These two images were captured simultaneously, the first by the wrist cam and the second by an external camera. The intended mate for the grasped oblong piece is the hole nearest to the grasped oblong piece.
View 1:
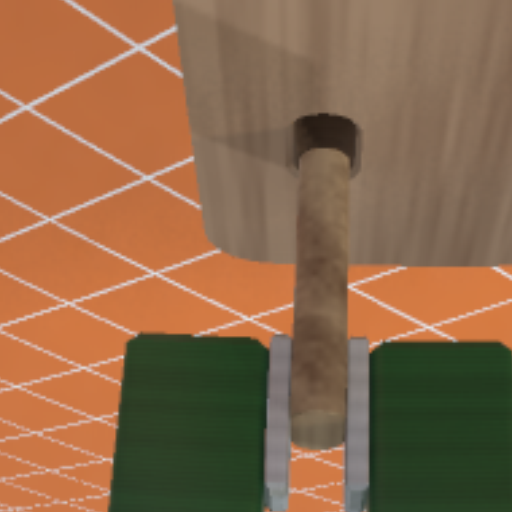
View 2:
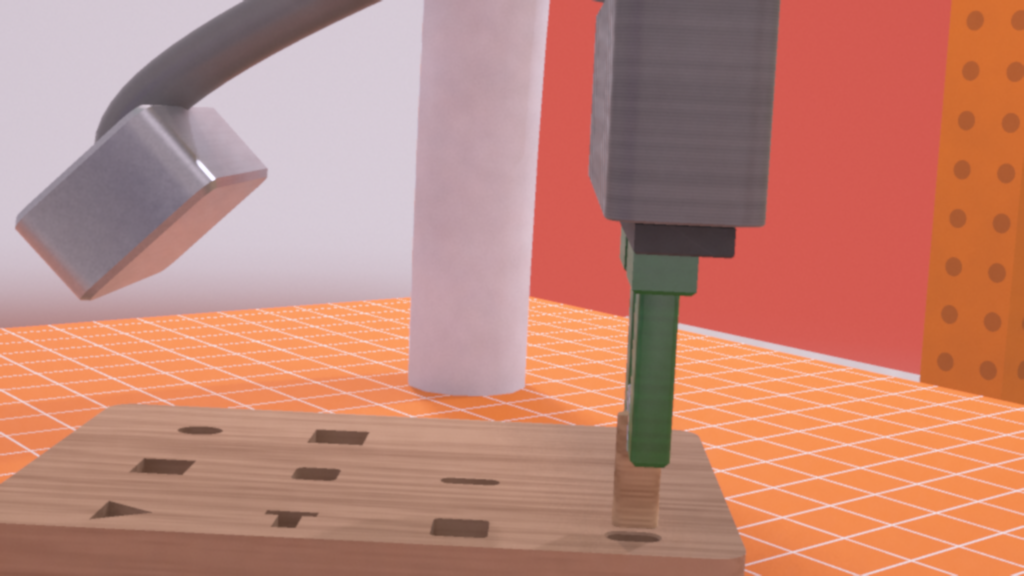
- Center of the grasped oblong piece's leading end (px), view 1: (323, 175)
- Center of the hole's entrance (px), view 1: (323, 150)
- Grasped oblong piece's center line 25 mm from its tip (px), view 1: (318, 412)
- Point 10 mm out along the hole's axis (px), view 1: (321, 238)
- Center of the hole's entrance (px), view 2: (633, 536)
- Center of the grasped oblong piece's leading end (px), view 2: (634, 525)
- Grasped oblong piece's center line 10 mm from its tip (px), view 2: (636, 484)
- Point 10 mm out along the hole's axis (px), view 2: (635, 495)
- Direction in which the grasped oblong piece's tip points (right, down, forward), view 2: [-0.04, 0.99, 0.14]
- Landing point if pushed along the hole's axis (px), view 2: (633, 536)
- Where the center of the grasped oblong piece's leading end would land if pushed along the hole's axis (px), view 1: (324, 152)
